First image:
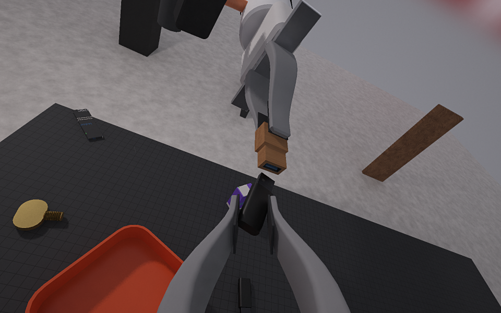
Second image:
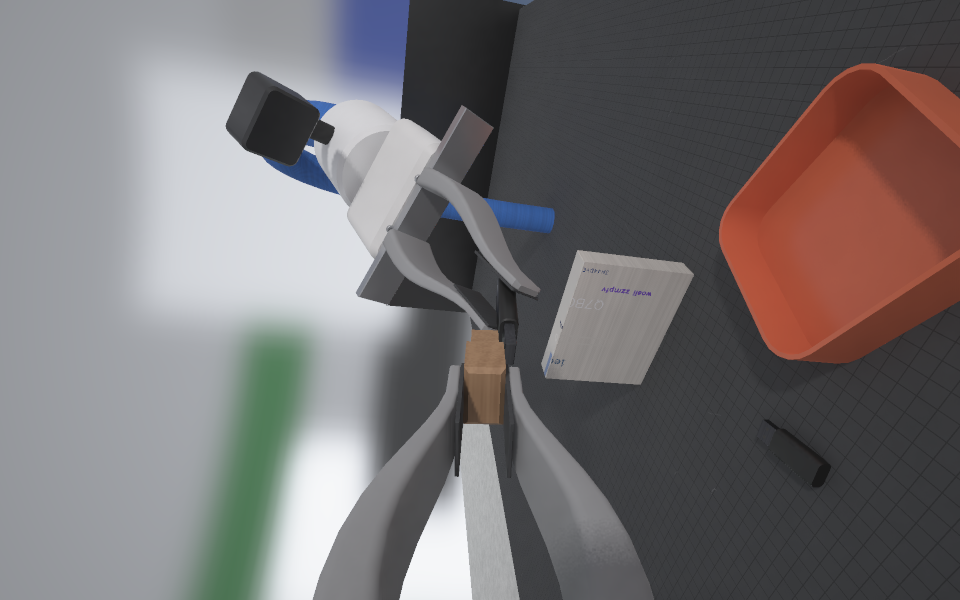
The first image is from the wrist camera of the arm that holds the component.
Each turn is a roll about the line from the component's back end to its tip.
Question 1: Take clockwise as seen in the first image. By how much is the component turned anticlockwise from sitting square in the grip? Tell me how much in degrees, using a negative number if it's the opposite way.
-31

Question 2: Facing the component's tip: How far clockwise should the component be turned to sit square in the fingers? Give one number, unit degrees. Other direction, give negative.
31

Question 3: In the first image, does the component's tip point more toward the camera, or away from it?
away

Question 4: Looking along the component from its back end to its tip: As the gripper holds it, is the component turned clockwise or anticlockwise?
clockwise

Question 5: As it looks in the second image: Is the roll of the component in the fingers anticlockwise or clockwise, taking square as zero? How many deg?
31° anticlockwise
